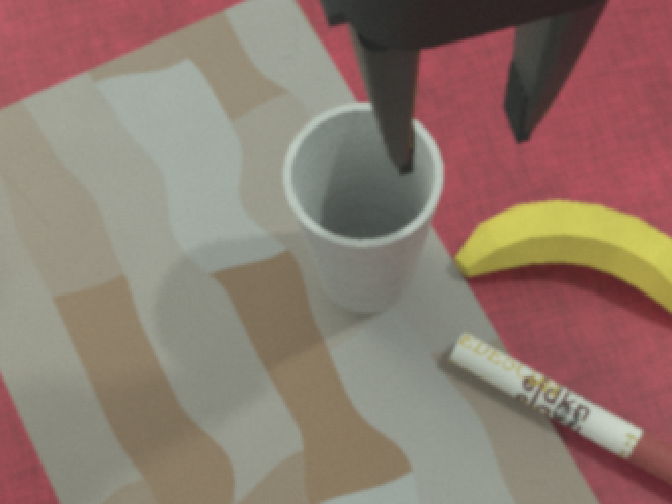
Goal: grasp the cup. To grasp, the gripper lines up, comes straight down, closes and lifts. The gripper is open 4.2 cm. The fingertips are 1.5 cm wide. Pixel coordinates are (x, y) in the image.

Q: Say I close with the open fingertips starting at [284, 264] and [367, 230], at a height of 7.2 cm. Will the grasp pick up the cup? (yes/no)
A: yes
